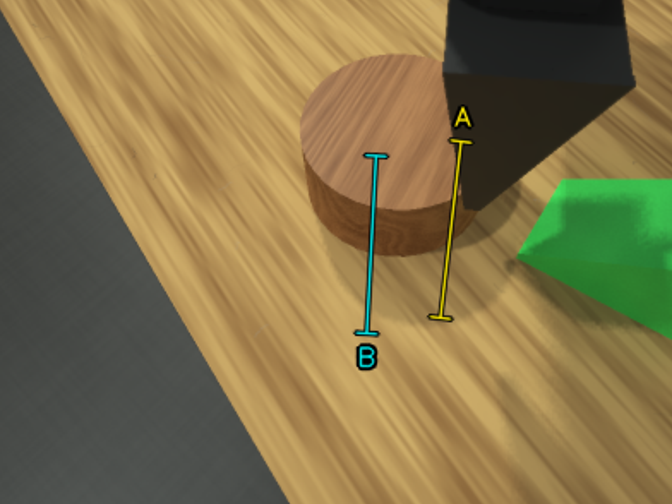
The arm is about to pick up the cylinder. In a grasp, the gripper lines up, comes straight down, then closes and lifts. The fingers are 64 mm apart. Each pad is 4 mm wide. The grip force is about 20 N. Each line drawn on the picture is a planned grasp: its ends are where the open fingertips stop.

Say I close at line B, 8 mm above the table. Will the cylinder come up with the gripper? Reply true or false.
false
